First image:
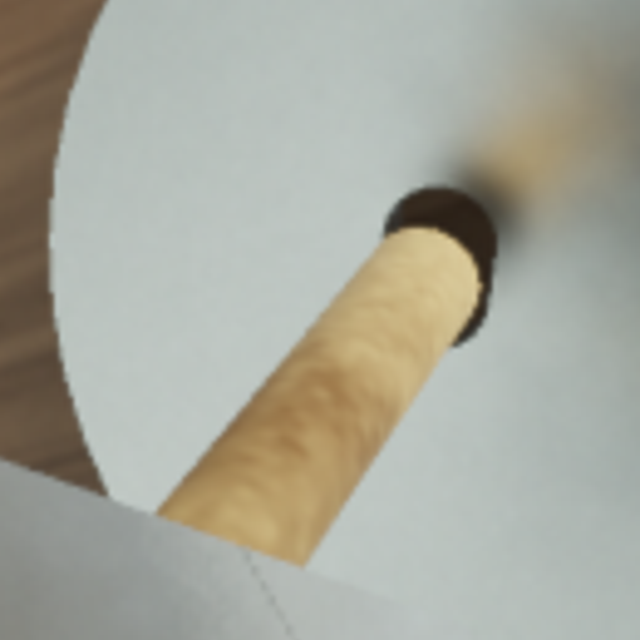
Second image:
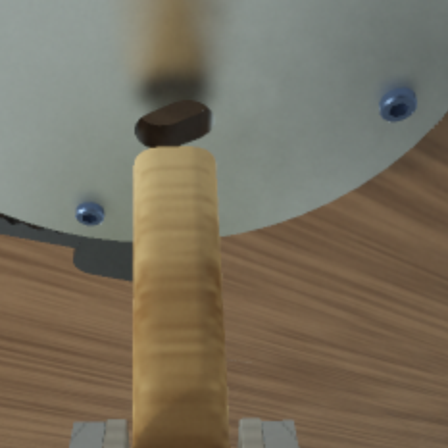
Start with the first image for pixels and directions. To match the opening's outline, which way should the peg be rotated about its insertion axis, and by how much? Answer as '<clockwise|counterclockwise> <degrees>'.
counterclockwise 28

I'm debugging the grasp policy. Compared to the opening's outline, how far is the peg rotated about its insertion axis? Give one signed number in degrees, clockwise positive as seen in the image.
28°
